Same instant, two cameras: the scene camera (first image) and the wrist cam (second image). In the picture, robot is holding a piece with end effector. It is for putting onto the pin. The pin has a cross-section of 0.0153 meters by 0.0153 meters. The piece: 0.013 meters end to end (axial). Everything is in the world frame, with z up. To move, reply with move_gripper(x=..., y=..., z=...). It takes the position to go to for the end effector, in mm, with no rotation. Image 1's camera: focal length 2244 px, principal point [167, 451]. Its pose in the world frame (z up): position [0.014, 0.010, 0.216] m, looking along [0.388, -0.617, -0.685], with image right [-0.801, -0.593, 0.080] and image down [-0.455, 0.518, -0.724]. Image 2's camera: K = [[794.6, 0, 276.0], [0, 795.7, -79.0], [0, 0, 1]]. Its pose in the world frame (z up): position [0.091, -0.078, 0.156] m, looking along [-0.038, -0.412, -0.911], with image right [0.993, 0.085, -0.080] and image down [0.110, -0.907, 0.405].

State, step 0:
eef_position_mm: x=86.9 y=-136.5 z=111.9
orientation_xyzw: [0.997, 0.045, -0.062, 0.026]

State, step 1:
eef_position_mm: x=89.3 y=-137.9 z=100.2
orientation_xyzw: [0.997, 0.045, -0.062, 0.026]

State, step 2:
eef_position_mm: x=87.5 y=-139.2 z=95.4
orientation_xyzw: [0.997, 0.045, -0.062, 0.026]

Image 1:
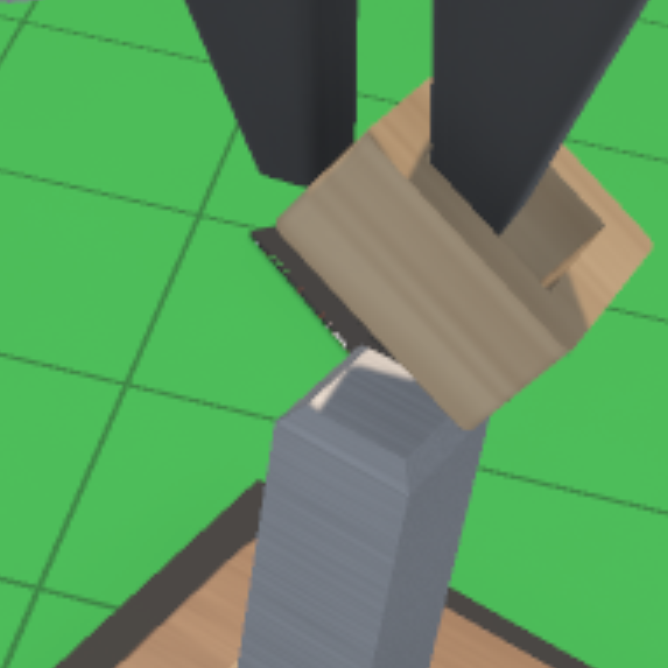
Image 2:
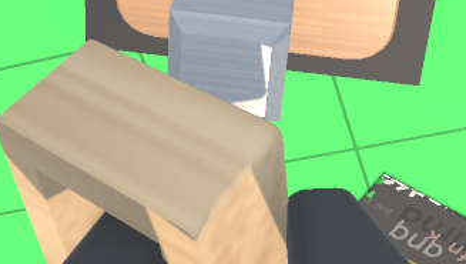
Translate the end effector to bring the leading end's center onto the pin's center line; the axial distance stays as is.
move_gripper(x=88.5, y=-139.5, z=95.4)

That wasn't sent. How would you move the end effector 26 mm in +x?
move_gripper(x=113.5, y=-139.2, z=95.4)

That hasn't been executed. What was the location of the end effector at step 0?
x=86.9 y=-136.5 z=111.9
